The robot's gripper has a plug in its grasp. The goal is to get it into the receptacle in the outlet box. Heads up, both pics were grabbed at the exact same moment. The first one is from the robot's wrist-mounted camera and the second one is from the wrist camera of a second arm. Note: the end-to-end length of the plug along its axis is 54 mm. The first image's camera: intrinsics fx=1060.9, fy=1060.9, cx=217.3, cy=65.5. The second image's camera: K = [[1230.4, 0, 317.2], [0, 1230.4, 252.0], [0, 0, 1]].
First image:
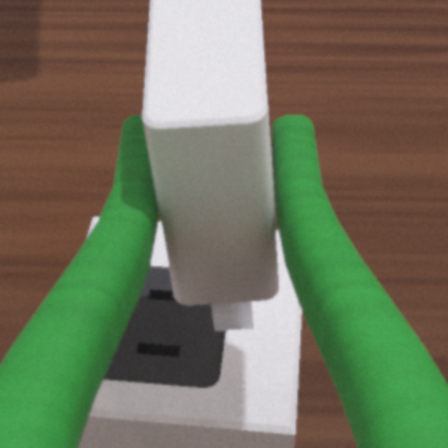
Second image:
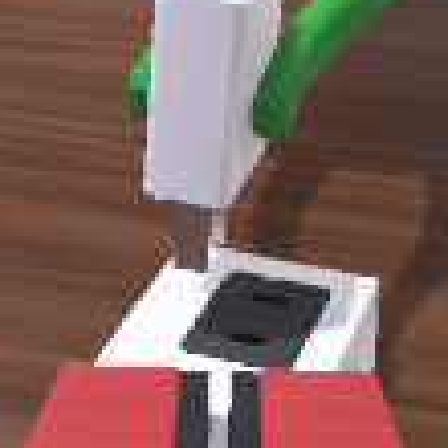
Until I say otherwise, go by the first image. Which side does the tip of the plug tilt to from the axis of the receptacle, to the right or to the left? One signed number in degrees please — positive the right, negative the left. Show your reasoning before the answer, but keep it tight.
Tip at (233, 295)
50 mm back along its center line: (207, 67)
If it were straight, that would be at (238, 37)
The difference has a component of 32.3 px to the left
At about 7.26 px/mm, that's 32.3 / 7.26 = 4.4 mm
Its rear end leans asin(4.4 / 50) = 5° that way, so its tip points to the right
Answer: 5
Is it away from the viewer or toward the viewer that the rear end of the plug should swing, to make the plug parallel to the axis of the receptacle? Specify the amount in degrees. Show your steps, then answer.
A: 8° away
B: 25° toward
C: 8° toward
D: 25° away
If it were straight, the plug would be seen about 45° from end-on
It's seen about 37° from end-on
Its rear end leans 45 - 37 = 8° toward the viewer, so its tip points away from the viewer
Answer: A
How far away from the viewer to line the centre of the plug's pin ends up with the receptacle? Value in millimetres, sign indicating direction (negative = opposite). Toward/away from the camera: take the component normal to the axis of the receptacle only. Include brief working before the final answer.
The first image: tip at (233, 295), receptacle at (163, 321)
The second image: tip at (199, 254), receptacle at (257, 318)
Let g be the gap along the axis, d the offset away from the first image's camera, and s the offset to the right in the first image
s ≈ 11.9 mm
In the first image it looks 3.7 mm out along the axis: 0.69 g + 0.72 d - 0.03 s = 3.7
In the second image it looks 12.2 mm out along the axis: 0.79 g - 0.59 d + 0.14 s = 12.2
Solving: g = 10.2 mm, d = -4.2 mm
Answer: 4.2
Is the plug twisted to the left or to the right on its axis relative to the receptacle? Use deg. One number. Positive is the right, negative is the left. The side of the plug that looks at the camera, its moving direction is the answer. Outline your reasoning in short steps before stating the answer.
Across its tip, its midline runs from (214, 296) to (252, 294)
Matched to the receptacle, that would run from (215, 294) to (252, 296)
So it's rolled about 6° to the right
Answer: 6
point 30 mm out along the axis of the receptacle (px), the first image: (159, 187)
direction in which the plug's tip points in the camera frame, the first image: [0.08, 0.76, 0.65]
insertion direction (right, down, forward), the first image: [0.00, 0.84, 0.54]
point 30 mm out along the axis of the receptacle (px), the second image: (255, 181)
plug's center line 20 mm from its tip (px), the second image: (208, 157)
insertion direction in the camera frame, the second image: [-0.01, 0.83, 0.56]
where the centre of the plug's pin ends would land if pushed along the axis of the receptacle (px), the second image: (201, 298)
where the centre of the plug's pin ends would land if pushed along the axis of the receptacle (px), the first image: (233, 338)
